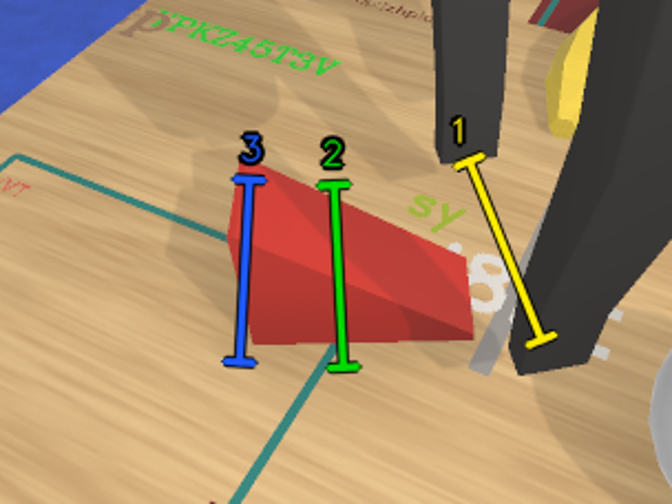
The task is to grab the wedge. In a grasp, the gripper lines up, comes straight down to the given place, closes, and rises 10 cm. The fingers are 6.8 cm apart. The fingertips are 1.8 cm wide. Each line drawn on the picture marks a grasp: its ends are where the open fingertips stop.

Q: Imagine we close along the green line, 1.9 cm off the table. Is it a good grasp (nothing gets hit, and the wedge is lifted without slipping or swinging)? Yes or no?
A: Yes
